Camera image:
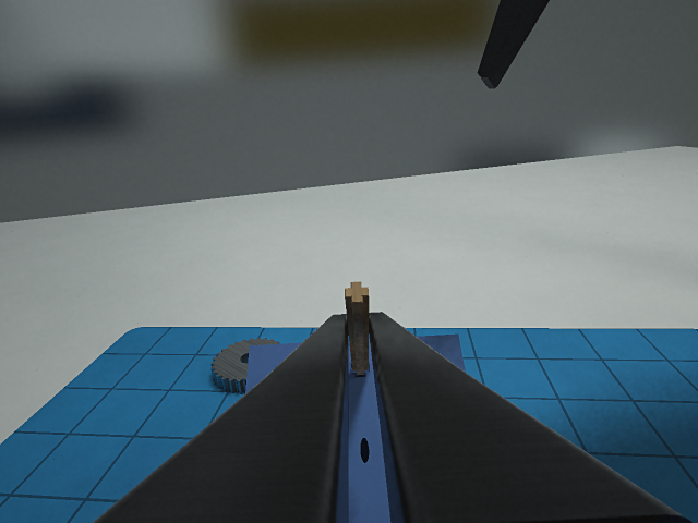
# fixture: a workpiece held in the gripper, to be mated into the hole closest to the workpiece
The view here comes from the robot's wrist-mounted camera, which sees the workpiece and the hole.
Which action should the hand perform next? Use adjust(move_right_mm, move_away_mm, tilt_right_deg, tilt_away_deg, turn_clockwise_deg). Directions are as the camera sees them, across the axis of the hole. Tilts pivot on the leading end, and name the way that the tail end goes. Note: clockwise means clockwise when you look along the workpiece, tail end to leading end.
adjust(-0.2, 0.0, 0, -1, 0)
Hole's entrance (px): x=359, y=367
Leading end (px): x=360, y=367
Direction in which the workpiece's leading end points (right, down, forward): [0.04, 0.53, 0.85]
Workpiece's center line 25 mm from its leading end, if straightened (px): x=359, y=348
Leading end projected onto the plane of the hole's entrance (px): x=360, y=367
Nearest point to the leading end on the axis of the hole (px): x=359, y=367
